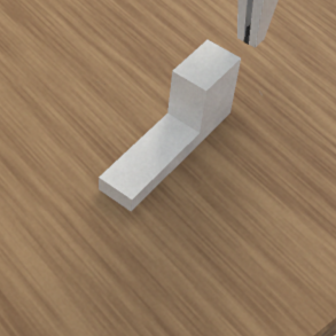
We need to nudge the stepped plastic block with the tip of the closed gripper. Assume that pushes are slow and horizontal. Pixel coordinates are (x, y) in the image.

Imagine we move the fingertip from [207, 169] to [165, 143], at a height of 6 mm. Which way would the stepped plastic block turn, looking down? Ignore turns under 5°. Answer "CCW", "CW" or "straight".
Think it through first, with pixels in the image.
In the image, it goes mostly left.
The center of mass is at [186, 113]. Projected to the push's height, it's at [184, 128].
The push's line passes below the center of mass.
Pushing left, below the center of mass, turns it clockwise.
Answer: CW
